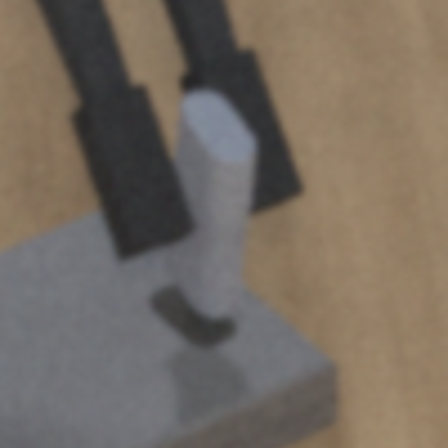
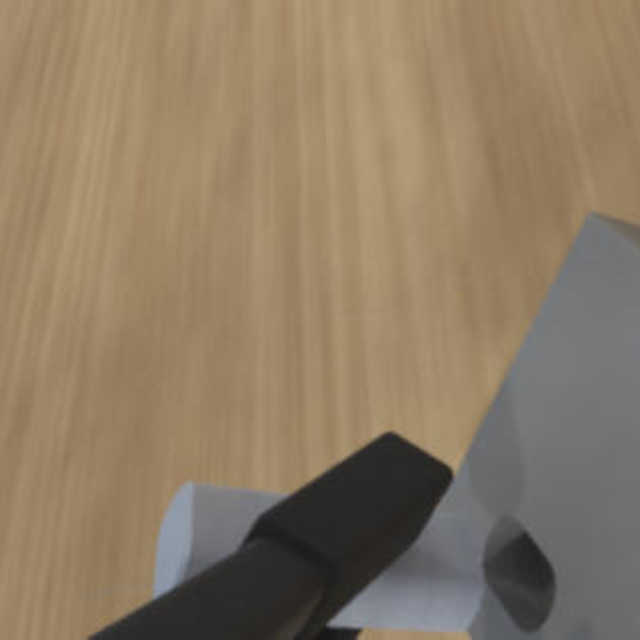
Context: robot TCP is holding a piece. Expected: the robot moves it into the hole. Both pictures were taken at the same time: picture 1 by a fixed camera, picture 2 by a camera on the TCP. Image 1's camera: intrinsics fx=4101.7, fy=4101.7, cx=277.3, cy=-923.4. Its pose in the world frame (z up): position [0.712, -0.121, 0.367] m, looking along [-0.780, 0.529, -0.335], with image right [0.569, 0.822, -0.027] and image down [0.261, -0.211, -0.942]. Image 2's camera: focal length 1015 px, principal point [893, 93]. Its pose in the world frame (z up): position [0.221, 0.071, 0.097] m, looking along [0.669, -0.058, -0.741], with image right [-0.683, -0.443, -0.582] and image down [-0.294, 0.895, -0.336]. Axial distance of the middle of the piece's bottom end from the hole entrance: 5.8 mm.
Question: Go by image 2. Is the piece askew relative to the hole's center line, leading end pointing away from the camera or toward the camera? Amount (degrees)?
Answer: toward, 9°
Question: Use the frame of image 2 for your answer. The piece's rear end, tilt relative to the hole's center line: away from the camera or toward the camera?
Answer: away
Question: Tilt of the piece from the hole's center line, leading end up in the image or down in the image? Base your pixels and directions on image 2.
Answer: down
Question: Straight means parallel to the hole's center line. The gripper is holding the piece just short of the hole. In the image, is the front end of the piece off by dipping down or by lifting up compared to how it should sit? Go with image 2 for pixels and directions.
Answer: down
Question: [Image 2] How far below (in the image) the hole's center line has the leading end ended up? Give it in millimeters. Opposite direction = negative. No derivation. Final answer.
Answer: -0.2
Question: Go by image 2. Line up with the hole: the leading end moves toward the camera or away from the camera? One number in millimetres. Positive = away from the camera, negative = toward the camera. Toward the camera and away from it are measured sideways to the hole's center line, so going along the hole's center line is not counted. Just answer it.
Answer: -1.6
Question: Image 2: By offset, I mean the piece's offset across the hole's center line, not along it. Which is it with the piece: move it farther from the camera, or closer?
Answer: Move it closer to the camera, 1.6 mm.
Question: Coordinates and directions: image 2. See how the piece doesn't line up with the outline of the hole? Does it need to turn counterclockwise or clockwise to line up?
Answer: counterclockwise
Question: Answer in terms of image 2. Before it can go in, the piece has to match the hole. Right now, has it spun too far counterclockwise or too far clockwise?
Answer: clockwise
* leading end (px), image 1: [201, 282]
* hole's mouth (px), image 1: [192, 315]
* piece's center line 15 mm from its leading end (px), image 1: [210, 199]
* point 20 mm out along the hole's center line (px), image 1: [187, 191]
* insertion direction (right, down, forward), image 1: [0.03, 0.94, 0.33]
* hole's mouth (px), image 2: [517, 572]
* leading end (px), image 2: [463, 571]
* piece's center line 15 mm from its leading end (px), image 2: [320, 559]
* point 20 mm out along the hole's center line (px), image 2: [342, 575]
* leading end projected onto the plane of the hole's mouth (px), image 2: [509, 570]
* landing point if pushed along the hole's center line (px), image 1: [203, 318]
